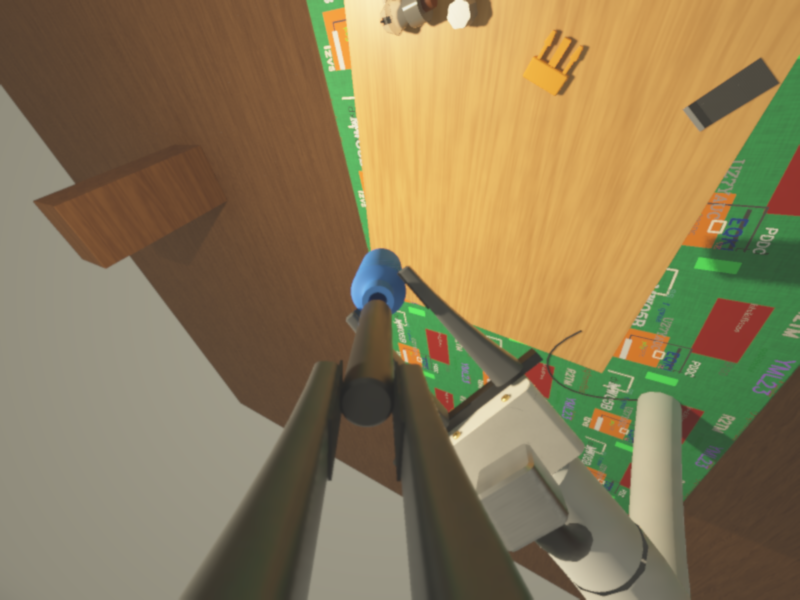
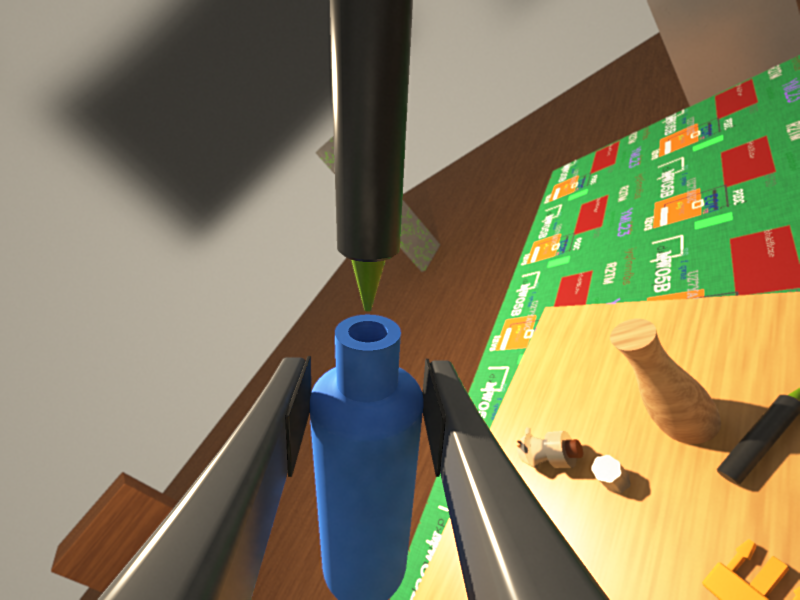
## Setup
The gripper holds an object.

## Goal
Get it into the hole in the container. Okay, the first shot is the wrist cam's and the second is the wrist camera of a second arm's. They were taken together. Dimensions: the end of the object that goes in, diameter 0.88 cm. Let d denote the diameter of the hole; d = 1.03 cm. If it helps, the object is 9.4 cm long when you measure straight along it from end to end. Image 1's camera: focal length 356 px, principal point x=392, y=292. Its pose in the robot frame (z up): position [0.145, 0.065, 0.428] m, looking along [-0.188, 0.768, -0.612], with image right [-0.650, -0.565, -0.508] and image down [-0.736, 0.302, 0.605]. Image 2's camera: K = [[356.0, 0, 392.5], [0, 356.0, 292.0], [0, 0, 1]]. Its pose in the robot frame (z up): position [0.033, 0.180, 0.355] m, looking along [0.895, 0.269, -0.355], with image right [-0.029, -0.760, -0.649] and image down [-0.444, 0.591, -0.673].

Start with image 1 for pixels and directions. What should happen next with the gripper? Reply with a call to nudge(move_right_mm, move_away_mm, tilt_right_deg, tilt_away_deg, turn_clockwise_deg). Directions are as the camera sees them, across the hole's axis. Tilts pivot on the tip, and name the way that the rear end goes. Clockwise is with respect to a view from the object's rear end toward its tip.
nudge(0.0, -0.2, 0, 0, 0)
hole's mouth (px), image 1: x=377, y=301
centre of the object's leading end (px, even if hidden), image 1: x=377, y=305
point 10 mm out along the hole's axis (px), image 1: x=377, y=306
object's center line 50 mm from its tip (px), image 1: x=373, y=341
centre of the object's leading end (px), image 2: x=367, y=309
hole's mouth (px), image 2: x=368, y=331
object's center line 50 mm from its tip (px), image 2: x=370, y=78
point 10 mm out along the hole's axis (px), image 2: x=368, y=296
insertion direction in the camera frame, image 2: [-0.04, 0.90, 0.44]
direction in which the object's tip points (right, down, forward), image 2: [-0.04, 0.90, 0.44]
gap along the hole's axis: 6.4 mm
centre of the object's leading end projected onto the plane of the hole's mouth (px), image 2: x=367, y=331
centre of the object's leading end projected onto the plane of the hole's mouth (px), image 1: x=377, y=301
